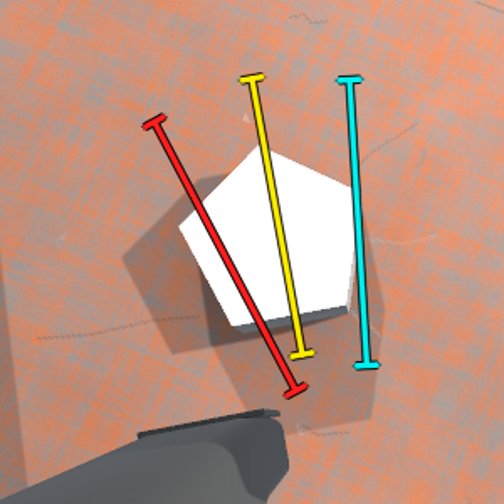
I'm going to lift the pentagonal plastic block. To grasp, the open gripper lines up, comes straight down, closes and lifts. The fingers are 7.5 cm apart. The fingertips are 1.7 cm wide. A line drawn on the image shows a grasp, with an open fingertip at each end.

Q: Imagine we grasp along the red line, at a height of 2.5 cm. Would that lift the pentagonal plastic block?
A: No
